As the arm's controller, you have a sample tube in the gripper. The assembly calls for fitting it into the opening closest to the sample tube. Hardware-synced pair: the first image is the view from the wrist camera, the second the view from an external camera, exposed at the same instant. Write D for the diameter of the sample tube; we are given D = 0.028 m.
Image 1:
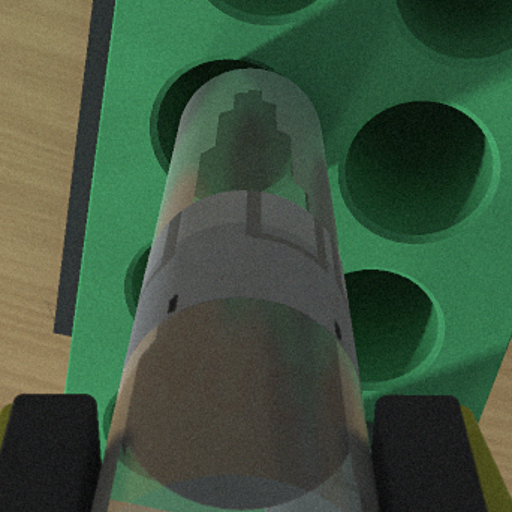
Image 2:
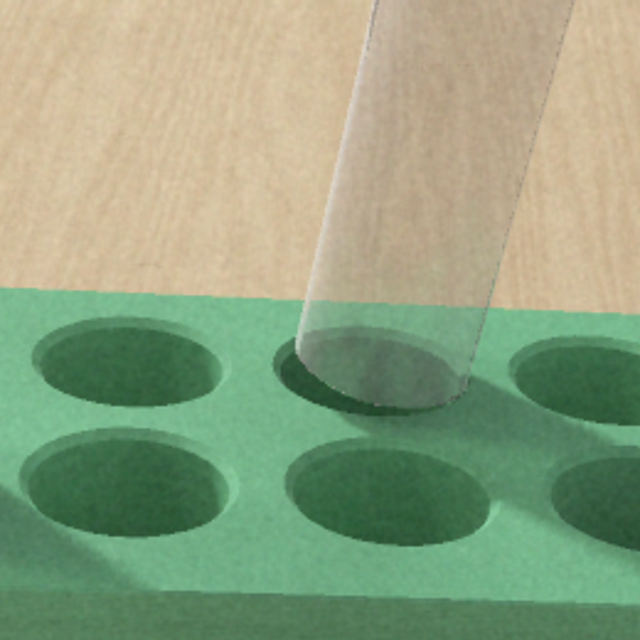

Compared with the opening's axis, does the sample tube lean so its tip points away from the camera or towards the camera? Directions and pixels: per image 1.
Away

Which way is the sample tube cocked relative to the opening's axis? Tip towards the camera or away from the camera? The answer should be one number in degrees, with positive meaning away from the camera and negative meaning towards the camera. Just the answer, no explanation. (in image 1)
+7

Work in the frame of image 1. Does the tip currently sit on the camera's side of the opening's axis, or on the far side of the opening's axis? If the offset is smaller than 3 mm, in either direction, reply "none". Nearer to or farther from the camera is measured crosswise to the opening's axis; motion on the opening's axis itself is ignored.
none

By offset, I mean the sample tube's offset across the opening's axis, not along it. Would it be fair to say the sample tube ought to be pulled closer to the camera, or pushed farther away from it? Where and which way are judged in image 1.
pushed

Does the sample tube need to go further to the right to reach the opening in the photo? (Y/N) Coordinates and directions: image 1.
N

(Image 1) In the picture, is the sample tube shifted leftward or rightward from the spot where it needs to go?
It's shifted rightward.

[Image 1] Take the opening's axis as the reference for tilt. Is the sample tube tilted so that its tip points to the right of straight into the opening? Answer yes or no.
no

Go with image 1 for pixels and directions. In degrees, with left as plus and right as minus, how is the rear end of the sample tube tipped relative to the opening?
-3°
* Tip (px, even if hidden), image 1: (249, 138)
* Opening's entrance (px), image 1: (229, 133)
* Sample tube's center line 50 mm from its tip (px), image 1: (246, 232)
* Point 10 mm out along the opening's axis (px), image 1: (224, 154)
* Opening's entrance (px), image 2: (371, 369)
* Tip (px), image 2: (380, 366)
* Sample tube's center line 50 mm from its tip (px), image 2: (456, 71)
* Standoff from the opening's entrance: 0.3 cm
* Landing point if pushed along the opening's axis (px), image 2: (379, 381)
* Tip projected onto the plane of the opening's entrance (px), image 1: (250, 133)

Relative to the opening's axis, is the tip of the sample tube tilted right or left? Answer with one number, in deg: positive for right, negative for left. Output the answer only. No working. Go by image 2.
-8

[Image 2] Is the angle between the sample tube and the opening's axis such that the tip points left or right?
Left

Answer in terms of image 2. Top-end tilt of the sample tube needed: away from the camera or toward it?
The top end needs tilting 2° away from the camera.

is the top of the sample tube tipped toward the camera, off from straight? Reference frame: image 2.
yes
